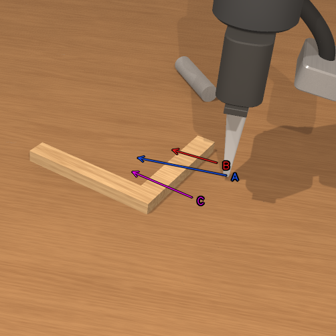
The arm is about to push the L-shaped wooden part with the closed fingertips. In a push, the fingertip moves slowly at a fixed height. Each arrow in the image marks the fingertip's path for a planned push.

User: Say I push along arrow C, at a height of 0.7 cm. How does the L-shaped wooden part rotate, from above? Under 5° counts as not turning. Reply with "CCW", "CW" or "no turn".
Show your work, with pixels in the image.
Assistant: The push goes from (191, 197) to (132, 172).
In the image, it goes mostly left.
The center of mass is at (131, 172).
The push's line passes through the center of mass.
Pushing left, through the center of mass, slides it with almost no turn.
Answer: no turn
